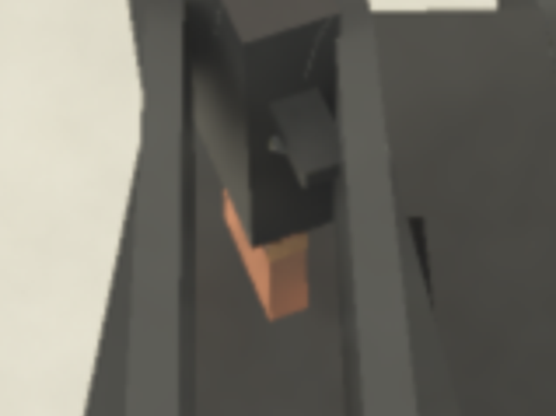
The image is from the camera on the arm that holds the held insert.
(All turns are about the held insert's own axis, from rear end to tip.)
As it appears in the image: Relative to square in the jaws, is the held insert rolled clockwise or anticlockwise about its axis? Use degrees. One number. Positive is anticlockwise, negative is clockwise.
21

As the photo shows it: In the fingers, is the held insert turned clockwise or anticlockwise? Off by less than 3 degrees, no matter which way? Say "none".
Anticlockwise

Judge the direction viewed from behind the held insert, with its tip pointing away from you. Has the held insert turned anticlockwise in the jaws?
Yes
